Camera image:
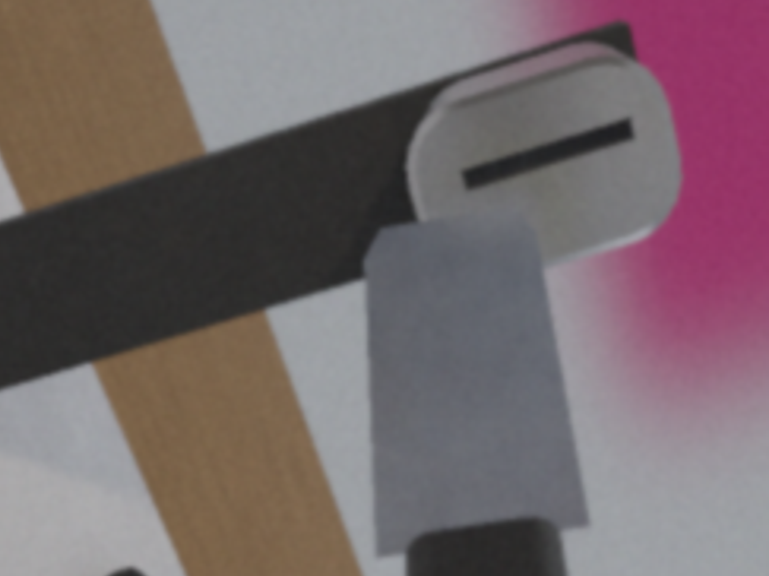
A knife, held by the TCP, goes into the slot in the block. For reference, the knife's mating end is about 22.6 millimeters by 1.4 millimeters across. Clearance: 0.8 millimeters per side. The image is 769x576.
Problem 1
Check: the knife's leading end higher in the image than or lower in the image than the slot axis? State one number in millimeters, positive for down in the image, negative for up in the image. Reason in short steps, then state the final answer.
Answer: Tip at (447, 219), slot at (547, 154)
Gap along the axis ≈ 11.6 mm
Pushed straight in, it lands at (449, 208)
Its miss has a component of 54.1 px down in the image
Scale that way ≈ 7.63 px/mm
Offset = 54.1 / 7.63 = 7.1 mm
Answer: 7.1
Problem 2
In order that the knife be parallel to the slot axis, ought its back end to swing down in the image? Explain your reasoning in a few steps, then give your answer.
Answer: Tip at (447, 219)
50 mm back along its center line: (471, 443)
If it were straight, that would be at (434, 285)
The difference has a component of 165.0 px down in the image
At about 9.29 px/mm, that's 165.0 / 9.29 = 17.8 mm
Its back end leans asin(17.8 / 50) = 21° that way, so its tip points up in the image
Answer: no
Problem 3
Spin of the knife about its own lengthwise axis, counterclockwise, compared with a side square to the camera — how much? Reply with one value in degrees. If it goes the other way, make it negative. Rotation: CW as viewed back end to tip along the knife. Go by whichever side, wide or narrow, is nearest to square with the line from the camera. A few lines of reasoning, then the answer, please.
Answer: Across its tip, its midline runs from (382, 230) to (512, 209)
Square to the camera, that would run from (381, 228) to (513, 211)
So it's rolled about 2° counterclockwise
Answer: 2
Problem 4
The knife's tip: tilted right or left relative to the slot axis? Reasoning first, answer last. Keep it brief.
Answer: Tip at (447, 219)
50 mm back along its center line: (471, 443)
If it were straight, that would be at (434, 285)
The difference has a component of 37.4 px right
At about 9.21 px/mm, that's 37.4 / 9.21 = 4.1 mm
Its back end leans asin(4.1 / 50) = 5° that way, so its tip points left
Answer: left
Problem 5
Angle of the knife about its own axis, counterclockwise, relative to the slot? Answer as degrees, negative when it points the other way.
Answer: -8
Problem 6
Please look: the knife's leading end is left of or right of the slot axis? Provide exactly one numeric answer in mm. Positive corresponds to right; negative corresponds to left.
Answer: -13.5
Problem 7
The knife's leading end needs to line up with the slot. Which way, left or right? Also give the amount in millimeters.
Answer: right, 13.5 mm
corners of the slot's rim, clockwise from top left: (460, 170), (630, 116), (635, 139), (466, 191)
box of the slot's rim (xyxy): [460, 116, 635, 191]
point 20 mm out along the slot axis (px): (552, 170)
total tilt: 21 degrees
